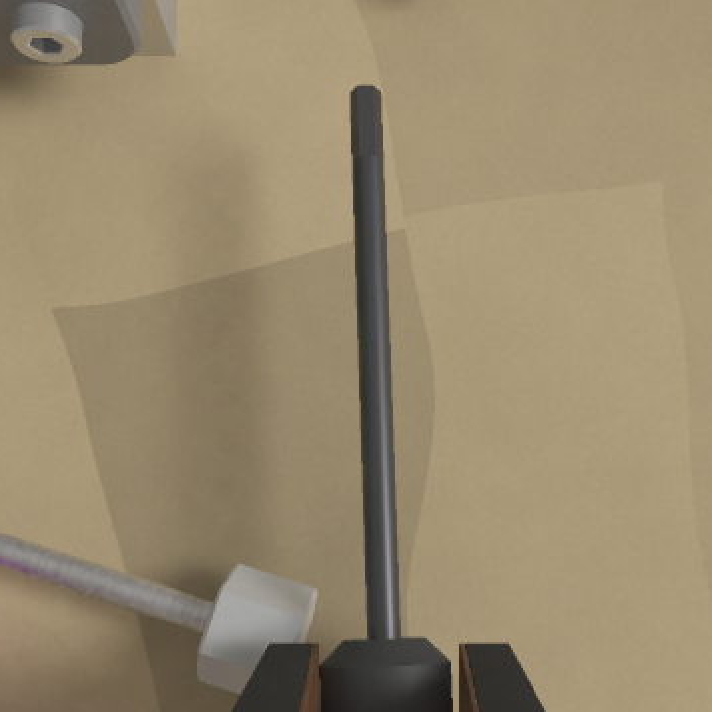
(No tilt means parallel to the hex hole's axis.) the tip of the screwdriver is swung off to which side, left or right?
left
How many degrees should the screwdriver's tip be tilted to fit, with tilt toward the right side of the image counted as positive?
2.0°
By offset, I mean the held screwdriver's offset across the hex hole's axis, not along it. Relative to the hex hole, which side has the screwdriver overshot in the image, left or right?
Right
